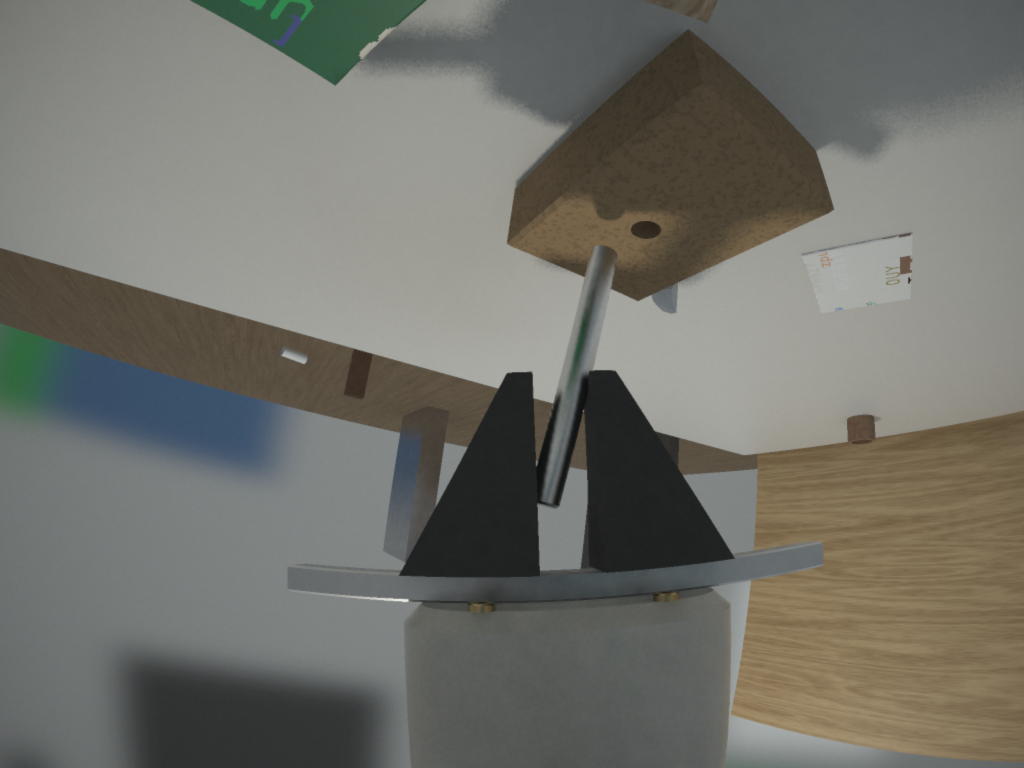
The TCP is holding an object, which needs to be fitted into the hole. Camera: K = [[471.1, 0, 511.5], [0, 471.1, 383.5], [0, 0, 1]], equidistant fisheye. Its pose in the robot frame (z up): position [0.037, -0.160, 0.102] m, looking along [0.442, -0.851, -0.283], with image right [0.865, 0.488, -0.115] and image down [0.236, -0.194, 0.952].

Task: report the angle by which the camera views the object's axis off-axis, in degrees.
55
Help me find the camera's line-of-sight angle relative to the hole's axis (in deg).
54
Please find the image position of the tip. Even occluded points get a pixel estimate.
(604, 251)
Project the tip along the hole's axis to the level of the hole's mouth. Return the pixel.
(605, 218)
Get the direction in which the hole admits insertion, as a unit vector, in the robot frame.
[0.00, 0.00, -1.00]
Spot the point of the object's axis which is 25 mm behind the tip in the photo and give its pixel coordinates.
(585, 337)
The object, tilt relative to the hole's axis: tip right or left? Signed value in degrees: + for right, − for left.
8
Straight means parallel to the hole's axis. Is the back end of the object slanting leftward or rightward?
It slants leftward.
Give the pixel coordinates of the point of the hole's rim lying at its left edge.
(630, 229)
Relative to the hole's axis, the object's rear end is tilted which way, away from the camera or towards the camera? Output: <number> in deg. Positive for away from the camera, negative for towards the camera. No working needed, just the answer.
-3
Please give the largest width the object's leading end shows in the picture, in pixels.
22
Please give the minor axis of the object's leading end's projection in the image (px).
13
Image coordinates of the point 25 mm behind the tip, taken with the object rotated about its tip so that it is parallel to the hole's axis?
(600, 341)
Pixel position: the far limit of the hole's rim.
(645, 238)
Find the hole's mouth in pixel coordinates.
(646, 230)
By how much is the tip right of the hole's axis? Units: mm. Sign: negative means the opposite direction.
-11.1
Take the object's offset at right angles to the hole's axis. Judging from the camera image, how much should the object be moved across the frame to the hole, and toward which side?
11.1 mm toward the right
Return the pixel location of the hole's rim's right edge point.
(661, 230)
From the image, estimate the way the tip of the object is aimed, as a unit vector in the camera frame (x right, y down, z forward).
[0.27, -0.92, 0.29]
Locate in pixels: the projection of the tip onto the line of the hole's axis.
(646, 263)
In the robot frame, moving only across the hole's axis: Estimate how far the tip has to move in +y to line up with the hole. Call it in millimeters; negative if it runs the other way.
3.5
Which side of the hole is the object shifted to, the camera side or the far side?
The camera side, 5.1 mm.
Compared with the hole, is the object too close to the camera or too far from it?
Too close
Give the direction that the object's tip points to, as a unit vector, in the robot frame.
[0.14, 0.06, -0.99]
